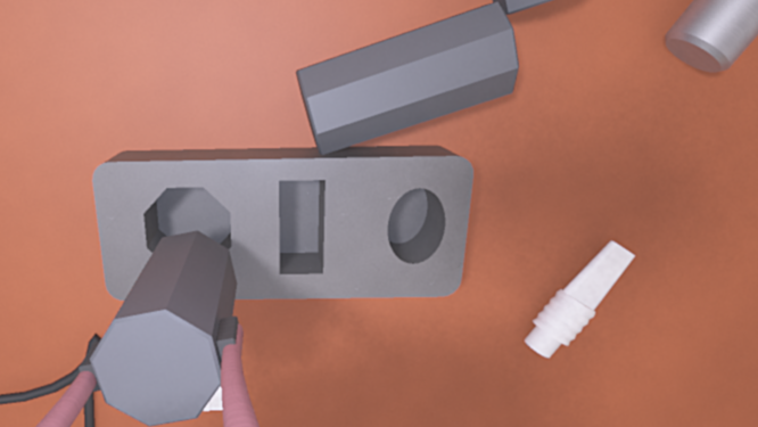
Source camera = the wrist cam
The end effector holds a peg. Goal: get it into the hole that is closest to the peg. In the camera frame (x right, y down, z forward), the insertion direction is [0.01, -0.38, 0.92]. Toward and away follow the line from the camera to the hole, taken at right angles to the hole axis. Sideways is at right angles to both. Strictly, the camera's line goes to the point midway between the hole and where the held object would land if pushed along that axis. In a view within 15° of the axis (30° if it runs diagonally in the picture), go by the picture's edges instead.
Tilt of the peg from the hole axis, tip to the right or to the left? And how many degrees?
0 degrees
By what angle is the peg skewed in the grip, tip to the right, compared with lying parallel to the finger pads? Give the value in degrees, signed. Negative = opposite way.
0
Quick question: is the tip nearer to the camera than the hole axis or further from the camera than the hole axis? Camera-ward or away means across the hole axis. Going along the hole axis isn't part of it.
Further
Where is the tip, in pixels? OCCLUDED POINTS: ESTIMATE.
(191, 274)
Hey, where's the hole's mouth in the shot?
(187, 230)
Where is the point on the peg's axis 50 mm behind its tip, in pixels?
(172, 326)
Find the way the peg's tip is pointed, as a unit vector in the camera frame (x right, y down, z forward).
[0.01, -0.38, 0.92]
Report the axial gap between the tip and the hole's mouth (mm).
21.1 mm
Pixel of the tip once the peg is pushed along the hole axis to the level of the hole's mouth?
(197, 257)
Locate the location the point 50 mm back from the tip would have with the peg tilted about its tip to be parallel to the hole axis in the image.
(172, 326)
